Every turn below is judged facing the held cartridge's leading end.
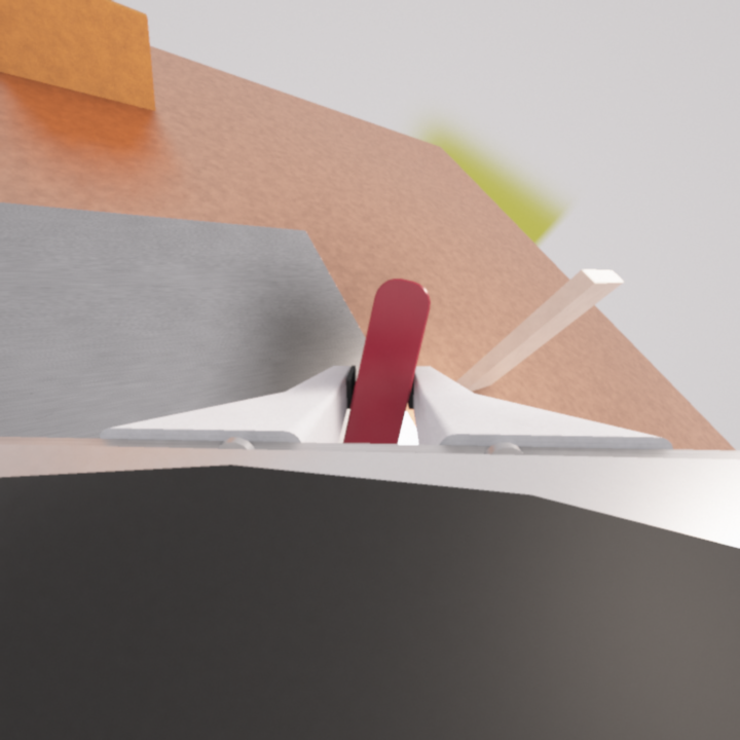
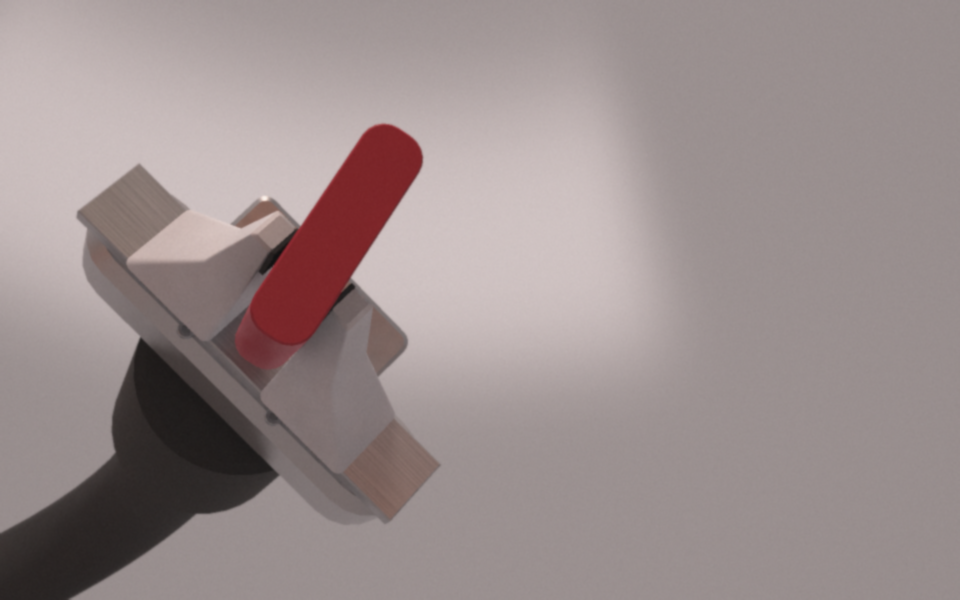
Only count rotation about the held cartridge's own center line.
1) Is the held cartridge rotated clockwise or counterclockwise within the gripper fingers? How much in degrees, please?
13° counterclockwise

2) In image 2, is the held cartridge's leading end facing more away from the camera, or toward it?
Toward
